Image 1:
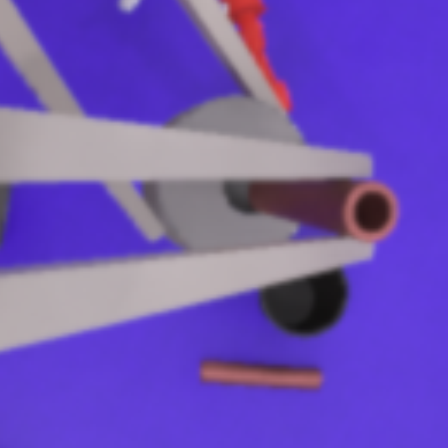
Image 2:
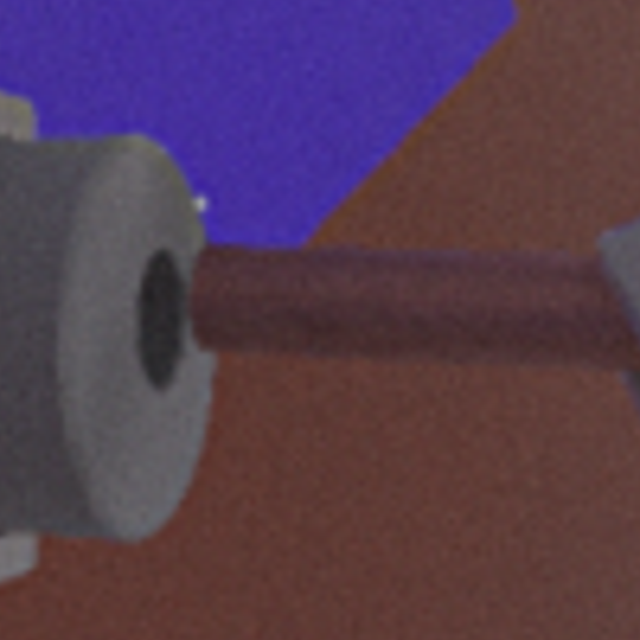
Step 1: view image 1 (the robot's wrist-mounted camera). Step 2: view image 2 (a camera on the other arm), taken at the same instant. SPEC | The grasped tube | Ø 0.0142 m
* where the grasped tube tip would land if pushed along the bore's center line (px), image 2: (174, 297)
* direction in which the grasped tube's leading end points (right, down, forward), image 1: [-0.46, -0.06, 0.88]
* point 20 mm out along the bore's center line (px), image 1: (271, 185)
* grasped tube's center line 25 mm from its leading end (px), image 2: (393, 304)
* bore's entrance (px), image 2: (163, 320)

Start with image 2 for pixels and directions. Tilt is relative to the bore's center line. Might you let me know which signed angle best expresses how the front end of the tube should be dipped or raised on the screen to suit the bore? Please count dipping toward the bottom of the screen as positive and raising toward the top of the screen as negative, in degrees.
+1.9°
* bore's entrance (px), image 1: (250, 186)

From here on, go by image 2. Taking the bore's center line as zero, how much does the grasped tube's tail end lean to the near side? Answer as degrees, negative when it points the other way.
-2.9

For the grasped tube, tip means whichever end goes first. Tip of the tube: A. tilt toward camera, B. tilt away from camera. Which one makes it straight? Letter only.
B
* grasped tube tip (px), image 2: (205, 297)

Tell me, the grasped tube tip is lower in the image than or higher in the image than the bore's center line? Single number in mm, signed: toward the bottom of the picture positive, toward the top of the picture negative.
-3

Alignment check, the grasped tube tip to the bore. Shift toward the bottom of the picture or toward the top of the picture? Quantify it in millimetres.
down, 3 mm

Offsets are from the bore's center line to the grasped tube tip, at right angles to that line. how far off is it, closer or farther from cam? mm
farther, 4 mm

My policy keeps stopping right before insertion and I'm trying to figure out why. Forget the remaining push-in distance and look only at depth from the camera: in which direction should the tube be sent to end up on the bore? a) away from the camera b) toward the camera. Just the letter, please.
b
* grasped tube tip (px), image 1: (269, 191)
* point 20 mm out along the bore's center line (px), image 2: (312, 321)
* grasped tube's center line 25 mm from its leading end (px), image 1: (298, 197)
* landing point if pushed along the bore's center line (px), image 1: (265, 191)
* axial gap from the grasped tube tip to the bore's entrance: 4 mm
